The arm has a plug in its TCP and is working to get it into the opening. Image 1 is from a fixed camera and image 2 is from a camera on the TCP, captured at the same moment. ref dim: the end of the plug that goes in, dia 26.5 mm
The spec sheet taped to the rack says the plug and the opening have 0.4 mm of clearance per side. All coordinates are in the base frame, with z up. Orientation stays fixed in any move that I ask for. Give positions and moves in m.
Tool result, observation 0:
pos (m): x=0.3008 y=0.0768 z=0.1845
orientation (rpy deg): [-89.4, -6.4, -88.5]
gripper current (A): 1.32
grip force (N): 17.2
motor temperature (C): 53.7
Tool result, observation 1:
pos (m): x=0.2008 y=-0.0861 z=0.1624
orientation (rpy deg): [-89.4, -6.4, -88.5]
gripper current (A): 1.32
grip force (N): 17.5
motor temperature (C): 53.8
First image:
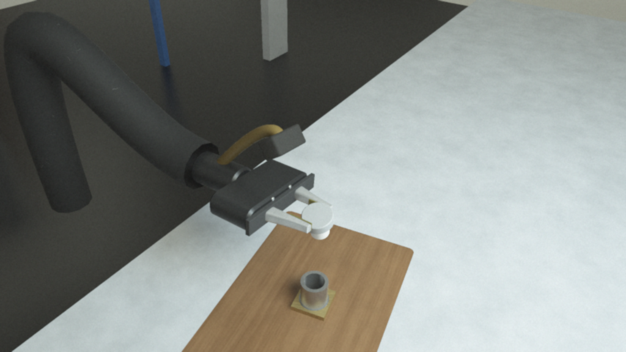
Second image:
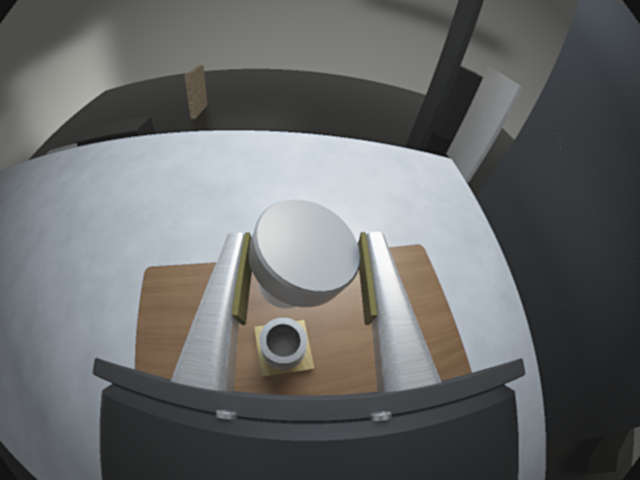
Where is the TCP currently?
x=0.2008 y=-0.0861 z=0.1624
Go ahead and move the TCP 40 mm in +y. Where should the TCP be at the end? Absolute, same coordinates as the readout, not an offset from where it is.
x=0.2008 y=-0.0461 z=0.1624
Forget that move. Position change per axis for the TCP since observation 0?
x=-0.1000 y=-0.1629 z=-0.0221
